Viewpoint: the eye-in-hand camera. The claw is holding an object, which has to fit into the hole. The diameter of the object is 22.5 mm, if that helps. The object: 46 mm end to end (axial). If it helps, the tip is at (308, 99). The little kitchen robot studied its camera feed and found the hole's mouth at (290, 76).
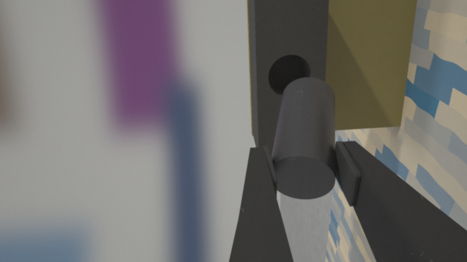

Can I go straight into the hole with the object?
Not yet. Tilt the object's rear end 14 deg right and 21 deg toward the top of the picture, pivoting on its tip. Move the object 0.1 cm right. Then slide it straight in.
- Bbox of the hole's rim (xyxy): [268, 54, 311, 97]
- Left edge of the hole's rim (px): (268, 76)
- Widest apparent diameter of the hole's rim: 45 px
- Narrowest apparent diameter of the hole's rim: 41 px
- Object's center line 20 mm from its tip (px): (305, 129)
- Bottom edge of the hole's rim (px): (288, 97)
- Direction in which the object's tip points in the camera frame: [0.21, -0.67, 0.72]
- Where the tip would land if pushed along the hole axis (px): (288, 76)
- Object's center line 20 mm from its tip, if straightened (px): (320, 113)
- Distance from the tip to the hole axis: 0.1 cm
